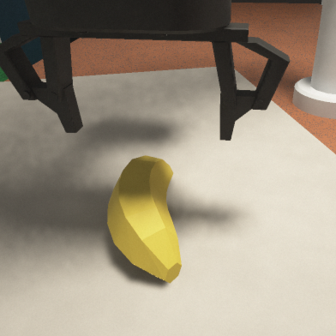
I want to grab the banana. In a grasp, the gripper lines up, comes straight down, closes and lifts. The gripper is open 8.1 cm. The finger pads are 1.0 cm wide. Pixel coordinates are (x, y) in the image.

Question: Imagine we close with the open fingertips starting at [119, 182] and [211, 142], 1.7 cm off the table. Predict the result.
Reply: A finger hits the banana on the way in.
